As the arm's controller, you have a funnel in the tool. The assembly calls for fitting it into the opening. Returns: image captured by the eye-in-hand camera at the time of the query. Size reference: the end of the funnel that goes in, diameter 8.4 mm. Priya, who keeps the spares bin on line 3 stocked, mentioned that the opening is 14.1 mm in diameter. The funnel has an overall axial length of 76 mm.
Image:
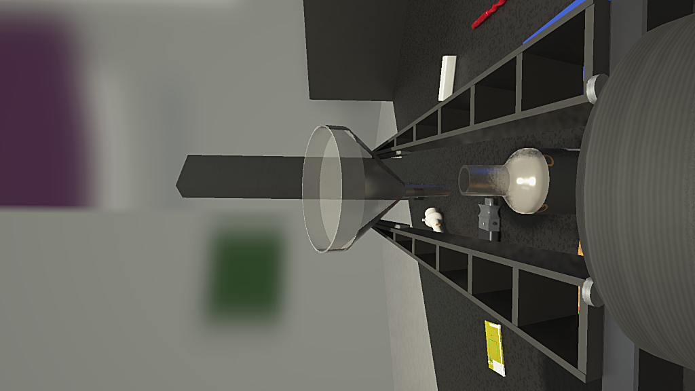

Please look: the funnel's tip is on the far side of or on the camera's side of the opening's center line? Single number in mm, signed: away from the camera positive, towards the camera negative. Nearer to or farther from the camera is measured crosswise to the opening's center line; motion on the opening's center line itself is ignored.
1

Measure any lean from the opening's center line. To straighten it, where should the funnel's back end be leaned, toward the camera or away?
It should be leaned away from the camera.

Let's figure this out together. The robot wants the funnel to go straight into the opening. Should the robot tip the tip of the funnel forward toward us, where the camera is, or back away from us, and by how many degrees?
Forward toward us, 21 degrees.
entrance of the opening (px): (464, 180)
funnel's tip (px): (446, 190)
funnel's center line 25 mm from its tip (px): (409, 189)
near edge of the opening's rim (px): (469, 180)
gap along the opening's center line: 9 mm
